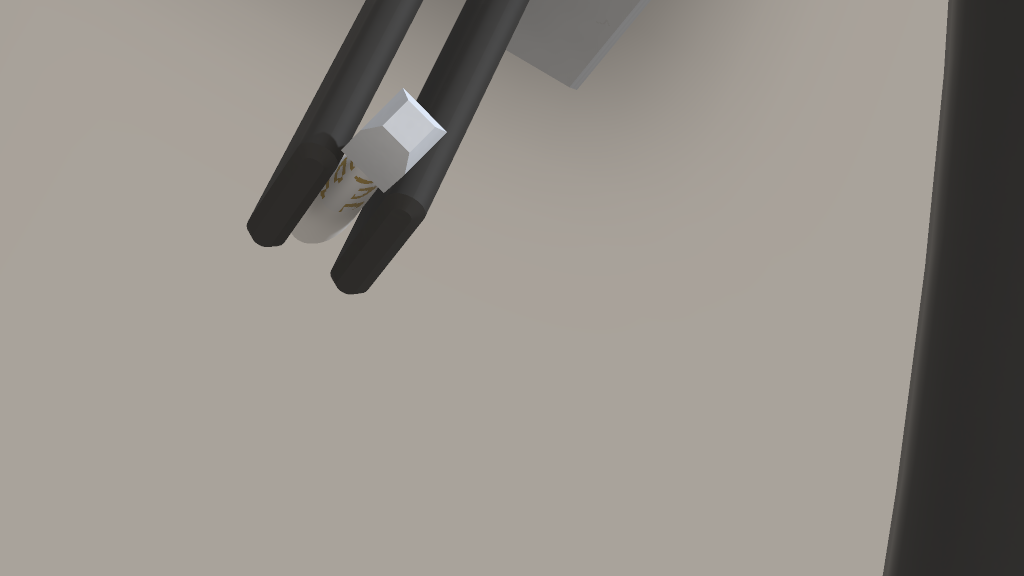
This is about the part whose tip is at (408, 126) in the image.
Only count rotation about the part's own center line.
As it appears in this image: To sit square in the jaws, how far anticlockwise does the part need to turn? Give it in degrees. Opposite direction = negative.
16
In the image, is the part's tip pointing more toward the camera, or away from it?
toward
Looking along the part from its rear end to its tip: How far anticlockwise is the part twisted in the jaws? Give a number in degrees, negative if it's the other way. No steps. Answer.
16
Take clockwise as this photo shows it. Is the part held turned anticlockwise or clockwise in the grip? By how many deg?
16° clockwise
